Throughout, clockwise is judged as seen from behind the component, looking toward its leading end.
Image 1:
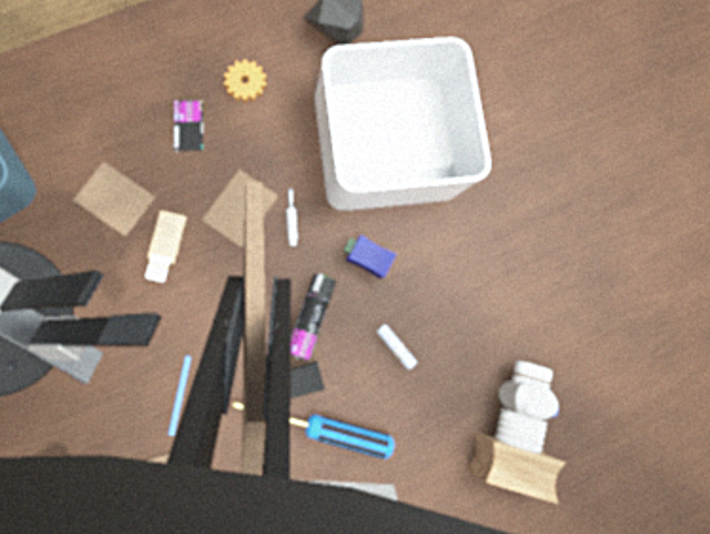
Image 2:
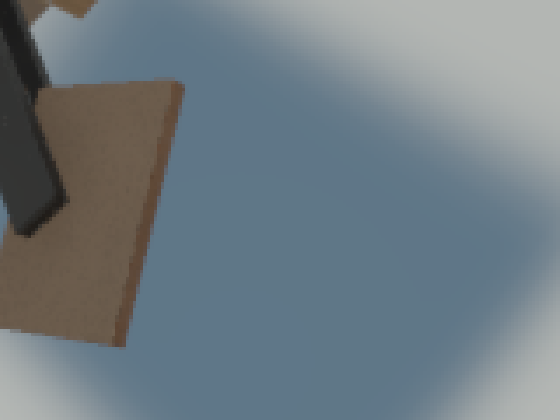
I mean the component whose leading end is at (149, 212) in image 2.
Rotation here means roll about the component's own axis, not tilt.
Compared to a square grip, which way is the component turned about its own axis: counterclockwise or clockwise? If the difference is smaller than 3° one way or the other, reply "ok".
Counterclockwise
